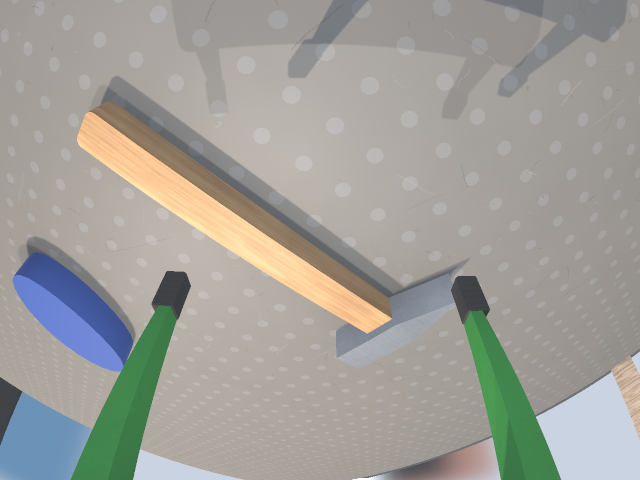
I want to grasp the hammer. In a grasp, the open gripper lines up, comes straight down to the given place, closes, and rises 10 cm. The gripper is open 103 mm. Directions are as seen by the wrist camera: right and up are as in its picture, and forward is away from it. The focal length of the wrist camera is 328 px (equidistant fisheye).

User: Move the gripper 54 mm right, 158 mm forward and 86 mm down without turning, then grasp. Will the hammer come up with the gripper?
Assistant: No

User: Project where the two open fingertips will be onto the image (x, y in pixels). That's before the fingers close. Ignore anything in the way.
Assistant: (323, 354) and (434, 351)

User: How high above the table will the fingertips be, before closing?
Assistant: 20 mm

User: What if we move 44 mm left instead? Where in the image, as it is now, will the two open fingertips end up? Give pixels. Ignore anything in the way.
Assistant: (101, 275) and (340, 285)

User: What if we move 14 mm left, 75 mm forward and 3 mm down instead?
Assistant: (215, 270) and (383, 273)

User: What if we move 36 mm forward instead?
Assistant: (216, 270) and (425, 274)

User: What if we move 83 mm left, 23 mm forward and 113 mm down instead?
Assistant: (103, 446) and (261, 479)

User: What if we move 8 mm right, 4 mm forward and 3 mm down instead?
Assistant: (212, 286) and (467, 289)

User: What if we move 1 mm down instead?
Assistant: (189, 281) and (453, 285)

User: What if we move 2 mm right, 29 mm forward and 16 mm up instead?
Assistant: (215, 238) and (434, 241)

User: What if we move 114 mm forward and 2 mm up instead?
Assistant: (249, 258) and (391, 261)
